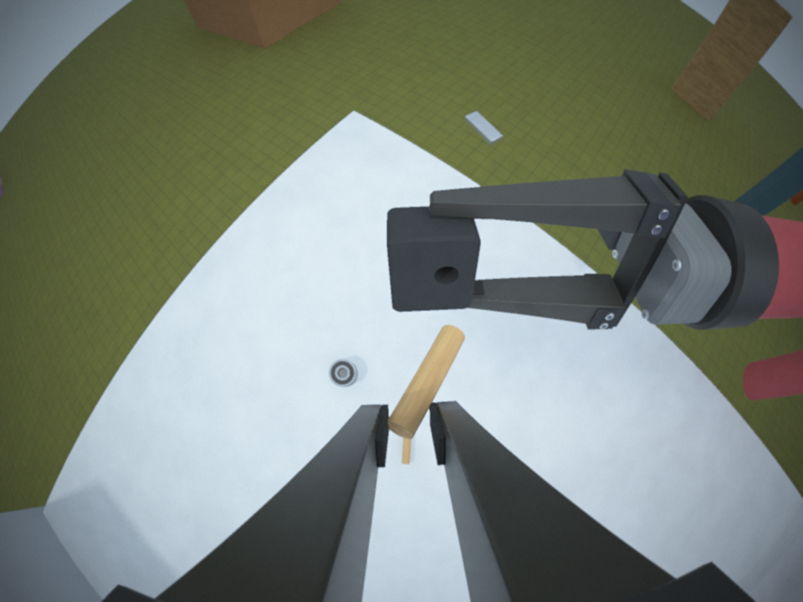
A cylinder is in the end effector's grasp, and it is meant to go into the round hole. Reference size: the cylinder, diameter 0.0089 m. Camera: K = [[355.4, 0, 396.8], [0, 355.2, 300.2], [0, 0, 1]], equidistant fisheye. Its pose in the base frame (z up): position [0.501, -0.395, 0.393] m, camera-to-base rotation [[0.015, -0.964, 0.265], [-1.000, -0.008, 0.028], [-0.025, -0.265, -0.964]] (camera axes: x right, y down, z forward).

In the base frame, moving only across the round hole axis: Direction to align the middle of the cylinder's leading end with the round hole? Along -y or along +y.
-y

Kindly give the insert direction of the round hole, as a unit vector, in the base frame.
[0.90, 0.04, -0.43]

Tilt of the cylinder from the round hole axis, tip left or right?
right

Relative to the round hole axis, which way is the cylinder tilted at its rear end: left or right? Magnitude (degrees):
28° left

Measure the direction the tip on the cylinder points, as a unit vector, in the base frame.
[0.79, -0.45, -0.41]

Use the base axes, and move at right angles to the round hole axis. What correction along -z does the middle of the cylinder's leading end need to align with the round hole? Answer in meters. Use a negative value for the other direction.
0.002

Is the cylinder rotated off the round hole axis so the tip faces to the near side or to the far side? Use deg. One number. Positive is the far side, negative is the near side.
8

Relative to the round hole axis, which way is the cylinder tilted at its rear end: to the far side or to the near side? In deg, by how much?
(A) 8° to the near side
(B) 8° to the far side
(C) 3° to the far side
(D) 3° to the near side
A

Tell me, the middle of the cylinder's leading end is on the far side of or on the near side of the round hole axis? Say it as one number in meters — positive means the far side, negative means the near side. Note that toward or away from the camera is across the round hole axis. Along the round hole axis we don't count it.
-0.002

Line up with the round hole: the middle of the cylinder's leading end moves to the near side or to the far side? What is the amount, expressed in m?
0.002 m to the far side

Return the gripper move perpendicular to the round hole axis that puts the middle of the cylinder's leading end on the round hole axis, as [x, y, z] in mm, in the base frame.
[-0.8, -1.4, -1.9]
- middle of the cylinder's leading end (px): (452, 334)
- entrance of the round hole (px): (446, 275)
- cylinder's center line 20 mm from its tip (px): (428, 379)
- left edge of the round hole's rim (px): (434, 277)
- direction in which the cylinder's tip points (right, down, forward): [0.47, -0.65, 0.60]
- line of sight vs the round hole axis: 46°
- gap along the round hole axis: 0.030 m
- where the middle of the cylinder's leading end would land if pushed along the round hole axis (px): (443, 271)
